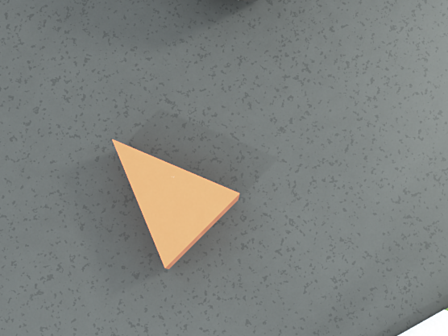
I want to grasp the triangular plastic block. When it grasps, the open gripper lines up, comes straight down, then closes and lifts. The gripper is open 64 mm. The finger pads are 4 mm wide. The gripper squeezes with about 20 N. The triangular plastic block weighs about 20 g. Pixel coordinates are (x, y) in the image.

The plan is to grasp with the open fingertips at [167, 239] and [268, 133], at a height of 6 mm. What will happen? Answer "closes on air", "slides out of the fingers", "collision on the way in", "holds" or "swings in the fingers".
collision on the way in
